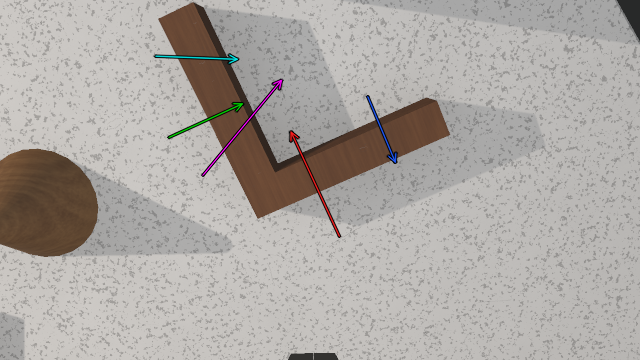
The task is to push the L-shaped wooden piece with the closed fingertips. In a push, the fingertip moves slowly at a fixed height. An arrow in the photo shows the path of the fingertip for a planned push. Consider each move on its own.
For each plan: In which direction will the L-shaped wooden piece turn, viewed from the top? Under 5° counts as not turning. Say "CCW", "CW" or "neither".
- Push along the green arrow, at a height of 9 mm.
CW
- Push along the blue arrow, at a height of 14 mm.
CW
